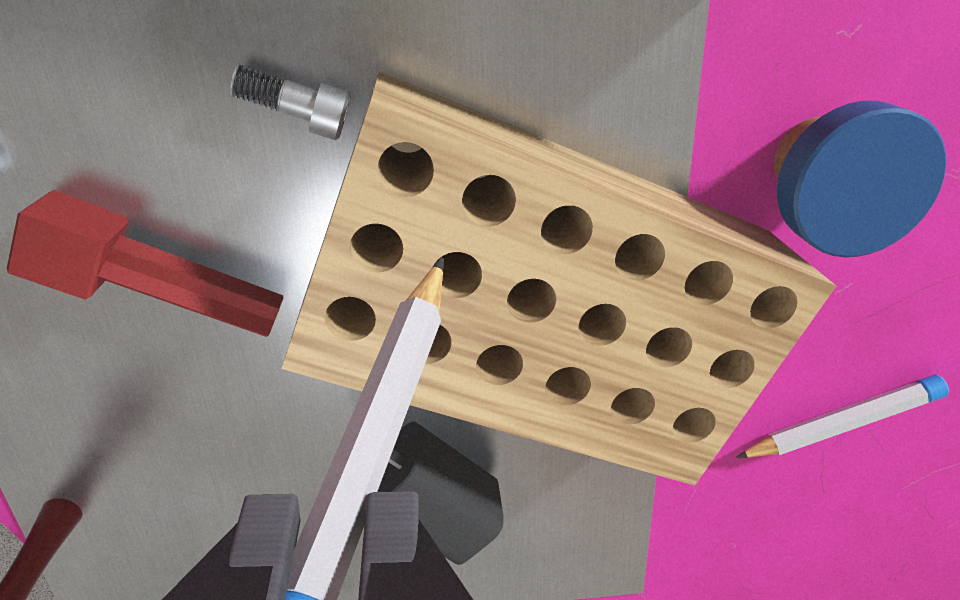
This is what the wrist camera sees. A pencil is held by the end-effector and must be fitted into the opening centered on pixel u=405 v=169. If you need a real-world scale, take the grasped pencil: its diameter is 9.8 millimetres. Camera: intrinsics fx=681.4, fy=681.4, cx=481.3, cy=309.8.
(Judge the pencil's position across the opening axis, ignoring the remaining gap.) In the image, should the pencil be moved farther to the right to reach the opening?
No
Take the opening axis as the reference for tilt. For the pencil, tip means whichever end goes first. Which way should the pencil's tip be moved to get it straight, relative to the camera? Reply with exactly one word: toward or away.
away
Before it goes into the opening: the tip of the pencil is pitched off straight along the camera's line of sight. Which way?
Toward the lens
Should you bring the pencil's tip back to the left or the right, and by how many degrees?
The left, 18°
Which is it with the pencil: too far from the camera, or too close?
Too far from the camera, 13.2 mm.
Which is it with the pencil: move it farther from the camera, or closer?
Move it closer to the camera, 13.2 mm.
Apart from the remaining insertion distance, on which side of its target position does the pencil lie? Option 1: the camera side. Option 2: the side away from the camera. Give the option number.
2
